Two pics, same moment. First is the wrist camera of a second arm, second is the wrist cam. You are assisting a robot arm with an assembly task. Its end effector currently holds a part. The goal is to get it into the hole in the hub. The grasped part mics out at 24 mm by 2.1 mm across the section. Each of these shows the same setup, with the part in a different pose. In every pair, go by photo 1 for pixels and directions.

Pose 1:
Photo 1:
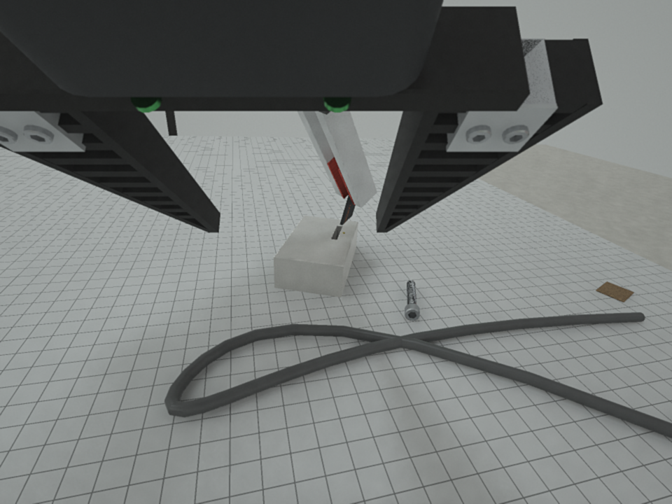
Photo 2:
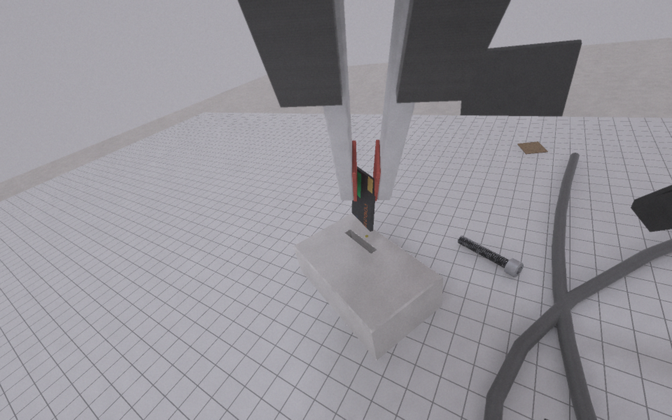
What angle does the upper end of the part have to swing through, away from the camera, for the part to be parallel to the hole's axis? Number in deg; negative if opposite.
2
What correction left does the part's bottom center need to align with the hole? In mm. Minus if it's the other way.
6
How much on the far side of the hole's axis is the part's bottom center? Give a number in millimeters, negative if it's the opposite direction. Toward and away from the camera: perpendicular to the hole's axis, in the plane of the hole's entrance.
3

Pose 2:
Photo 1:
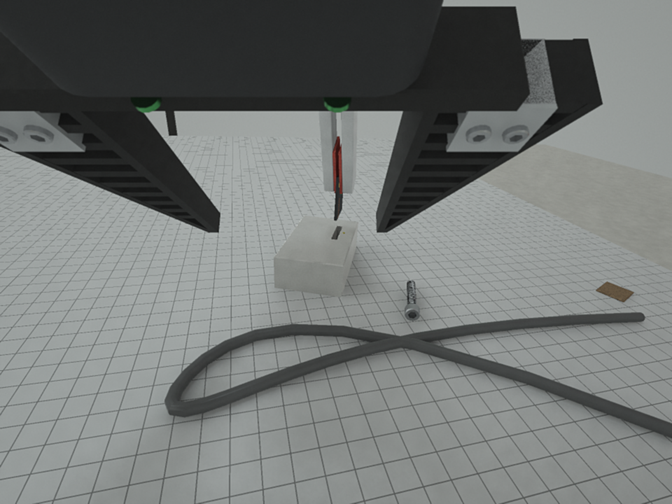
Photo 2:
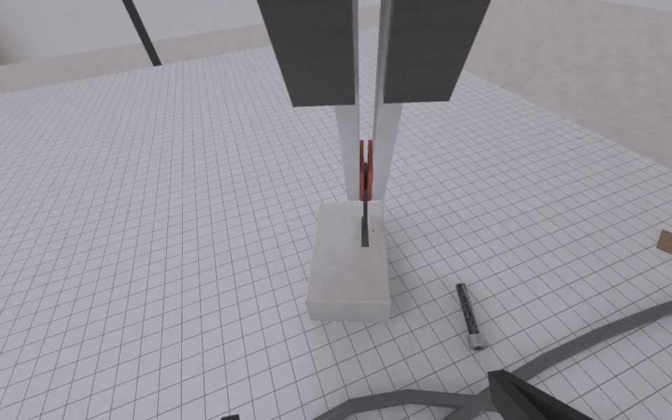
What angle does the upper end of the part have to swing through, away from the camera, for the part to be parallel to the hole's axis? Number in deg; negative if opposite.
0
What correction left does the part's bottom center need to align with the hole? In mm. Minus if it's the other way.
0
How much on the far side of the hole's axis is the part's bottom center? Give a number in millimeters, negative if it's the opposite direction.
0

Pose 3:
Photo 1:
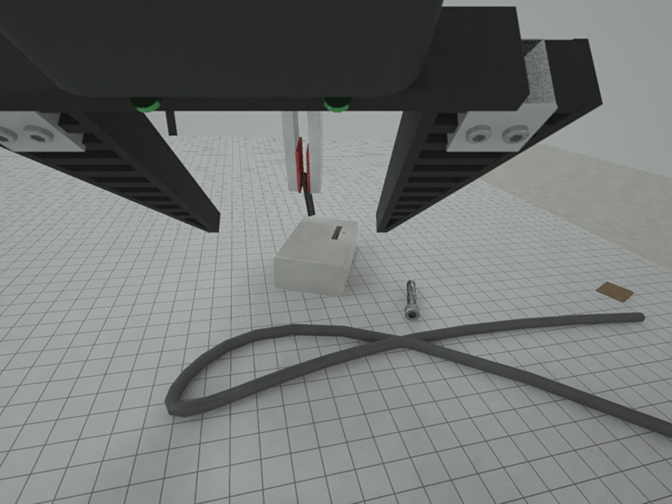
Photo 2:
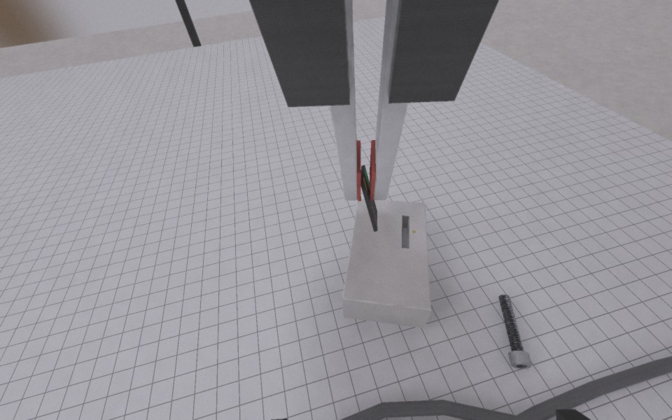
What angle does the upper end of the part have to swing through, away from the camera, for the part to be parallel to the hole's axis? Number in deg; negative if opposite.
-20
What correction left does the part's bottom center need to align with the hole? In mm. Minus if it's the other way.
-19
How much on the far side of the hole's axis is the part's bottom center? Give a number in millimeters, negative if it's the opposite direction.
-1

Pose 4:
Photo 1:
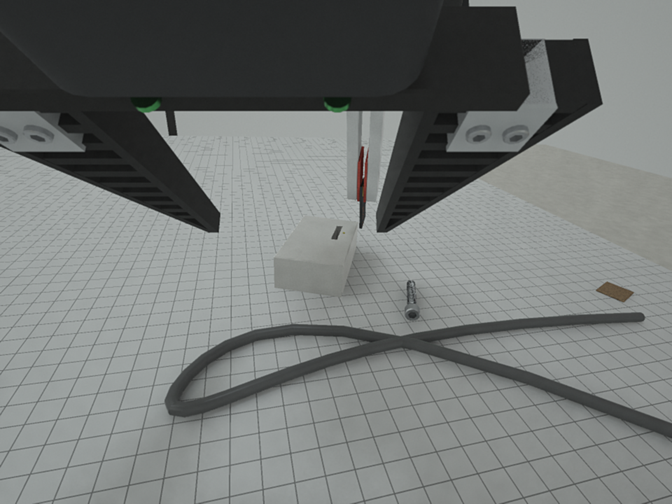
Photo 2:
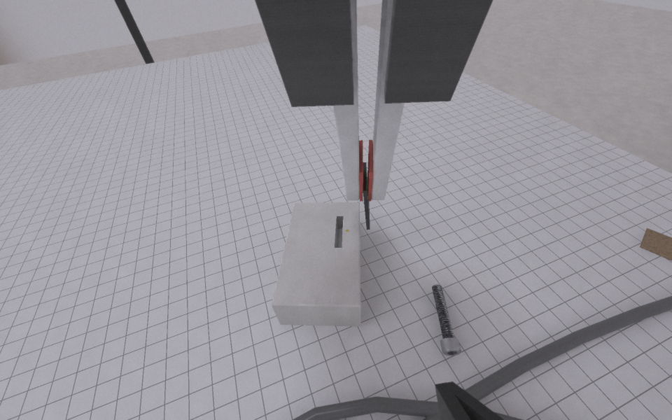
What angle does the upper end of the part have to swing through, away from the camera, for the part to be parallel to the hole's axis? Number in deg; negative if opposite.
1
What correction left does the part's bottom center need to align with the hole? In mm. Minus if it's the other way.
19
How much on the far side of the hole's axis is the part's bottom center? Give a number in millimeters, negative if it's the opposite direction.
4
